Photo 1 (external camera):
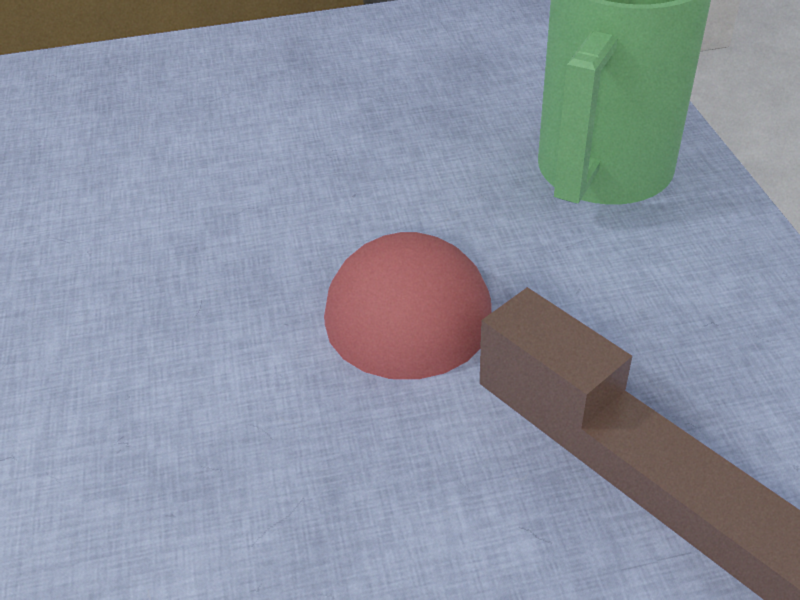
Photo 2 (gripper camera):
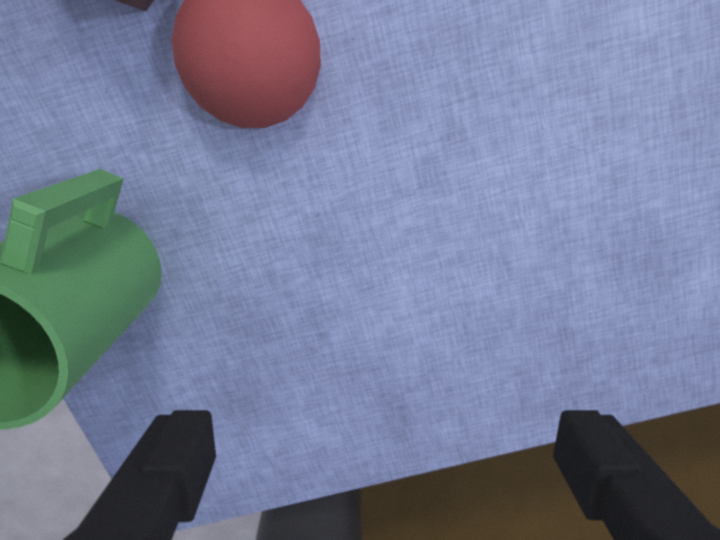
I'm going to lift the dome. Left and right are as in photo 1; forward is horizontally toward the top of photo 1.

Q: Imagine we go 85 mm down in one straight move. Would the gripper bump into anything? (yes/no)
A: no
